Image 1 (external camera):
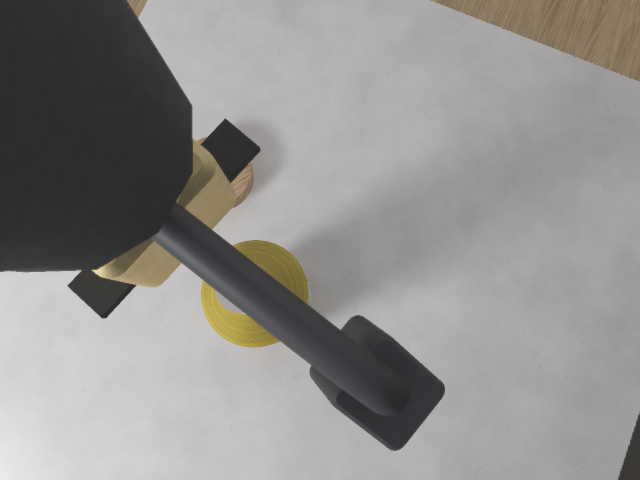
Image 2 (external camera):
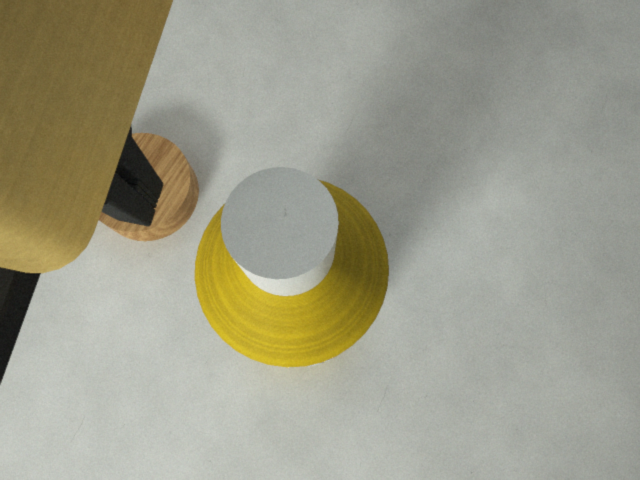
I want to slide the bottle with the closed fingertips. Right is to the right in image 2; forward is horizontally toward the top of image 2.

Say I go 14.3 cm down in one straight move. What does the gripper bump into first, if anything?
The bottle
